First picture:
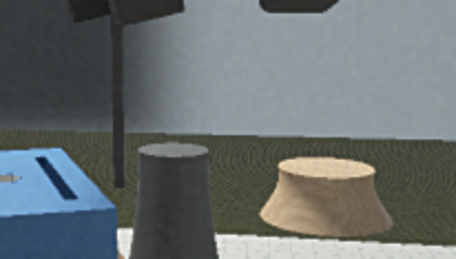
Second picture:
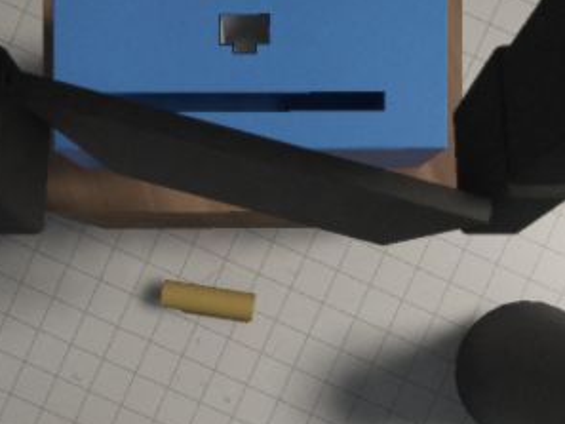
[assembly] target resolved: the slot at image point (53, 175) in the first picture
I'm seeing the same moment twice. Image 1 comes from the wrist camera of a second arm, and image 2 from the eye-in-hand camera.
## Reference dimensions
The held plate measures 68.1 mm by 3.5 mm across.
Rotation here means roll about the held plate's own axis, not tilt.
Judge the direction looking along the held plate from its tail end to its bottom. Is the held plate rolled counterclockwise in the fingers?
No
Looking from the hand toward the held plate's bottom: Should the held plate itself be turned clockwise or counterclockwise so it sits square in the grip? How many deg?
15° counterclockwise
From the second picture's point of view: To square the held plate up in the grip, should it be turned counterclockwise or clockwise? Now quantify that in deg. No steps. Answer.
15° counterclockwise
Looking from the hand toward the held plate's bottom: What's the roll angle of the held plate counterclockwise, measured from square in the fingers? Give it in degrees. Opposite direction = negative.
-15
